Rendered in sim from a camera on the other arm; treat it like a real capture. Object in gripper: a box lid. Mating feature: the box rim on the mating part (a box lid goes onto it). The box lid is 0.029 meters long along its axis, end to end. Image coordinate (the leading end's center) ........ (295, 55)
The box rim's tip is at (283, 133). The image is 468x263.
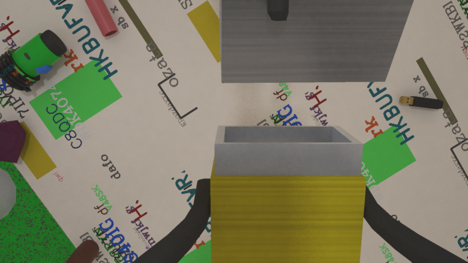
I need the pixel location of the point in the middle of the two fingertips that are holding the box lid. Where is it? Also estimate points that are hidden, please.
(300, 25)
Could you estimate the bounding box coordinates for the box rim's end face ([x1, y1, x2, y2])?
[214, 125, 363, 143]
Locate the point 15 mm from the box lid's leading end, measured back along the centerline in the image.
(301, 16)
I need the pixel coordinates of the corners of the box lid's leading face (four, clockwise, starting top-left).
(219, 33), (355, 33), (384, 82), (221, 83)
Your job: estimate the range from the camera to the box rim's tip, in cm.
14.5 cm
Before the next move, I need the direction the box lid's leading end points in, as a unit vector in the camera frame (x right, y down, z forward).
[-0.02, 0.74, 0.67]
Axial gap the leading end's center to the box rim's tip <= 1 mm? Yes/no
no
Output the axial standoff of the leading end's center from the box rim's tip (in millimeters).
29.1 mm
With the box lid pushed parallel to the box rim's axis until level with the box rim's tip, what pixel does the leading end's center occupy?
(292, 134)
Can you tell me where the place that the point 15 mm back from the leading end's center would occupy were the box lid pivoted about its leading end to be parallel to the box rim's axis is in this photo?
(296, 12)
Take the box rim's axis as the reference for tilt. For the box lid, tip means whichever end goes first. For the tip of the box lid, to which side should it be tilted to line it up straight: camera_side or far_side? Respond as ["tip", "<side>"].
["tip", "camera_side"]
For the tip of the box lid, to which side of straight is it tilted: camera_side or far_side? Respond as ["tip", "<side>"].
["tip", "far_side"]
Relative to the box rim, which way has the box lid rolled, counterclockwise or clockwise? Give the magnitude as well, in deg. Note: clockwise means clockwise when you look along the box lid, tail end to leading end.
counterclockwise, 3 degrees
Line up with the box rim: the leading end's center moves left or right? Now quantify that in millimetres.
left, 3.6 mm
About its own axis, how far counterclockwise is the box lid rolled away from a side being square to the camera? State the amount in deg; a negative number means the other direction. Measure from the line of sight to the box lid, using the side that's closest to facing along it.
14
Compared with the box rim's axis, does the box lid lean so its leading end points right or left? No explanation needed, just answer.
left
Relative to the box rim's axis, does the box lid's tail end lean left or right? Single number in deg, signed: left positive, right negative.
-5
